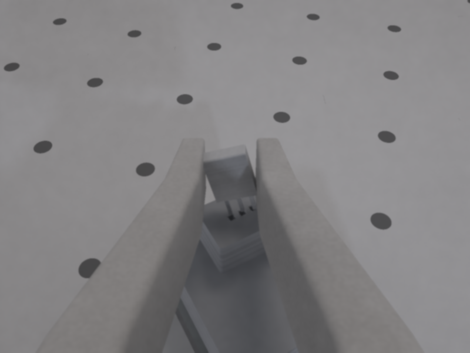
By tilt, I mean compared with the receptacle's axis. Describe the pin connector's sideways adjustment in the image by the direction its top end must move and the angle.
Right, 16°
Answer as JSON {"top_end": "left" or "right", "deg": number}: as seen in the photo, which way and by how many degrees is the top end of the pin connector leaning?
{"top_end": "left", "deg": 16}
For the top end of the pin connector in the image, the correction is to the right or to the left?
right
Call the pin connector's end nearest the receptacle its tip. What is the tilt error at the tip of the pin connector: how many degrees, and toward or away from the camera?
10° toward the camera
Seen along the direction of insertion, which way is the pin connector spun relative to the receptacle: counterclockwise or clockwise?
It's spun clockwise.
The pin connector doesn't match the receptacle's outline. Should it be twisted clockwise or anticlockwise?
anticlockwise
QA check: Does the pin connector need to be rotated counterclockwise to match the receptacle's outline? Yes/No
Yes
